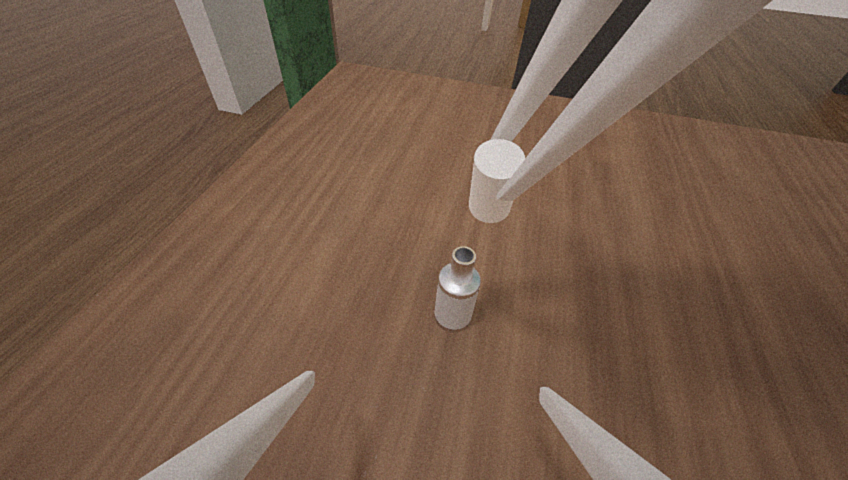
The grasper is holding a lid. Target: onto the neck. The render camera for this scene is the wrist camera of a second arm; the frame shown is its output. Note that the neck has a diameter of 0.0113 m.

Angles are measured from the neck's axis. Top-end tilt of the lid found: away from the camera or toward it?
The top end is tilted 15.7° toward the camera.
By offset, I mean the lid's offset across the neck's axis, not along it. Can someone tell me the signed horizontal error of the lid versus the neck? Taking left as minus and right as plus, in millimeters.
+6.3 mm
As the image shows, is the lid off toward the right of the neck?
Yes
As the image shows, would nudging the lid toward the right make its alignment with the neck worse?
Yes
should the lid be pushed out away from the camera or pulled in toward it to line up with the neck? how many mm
pulled in toward the camera, 4.3 mm
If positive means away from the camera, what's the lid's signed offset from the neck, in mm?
+4.3 mm
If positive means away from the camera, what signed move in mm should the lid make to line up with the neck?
-4.3 mm
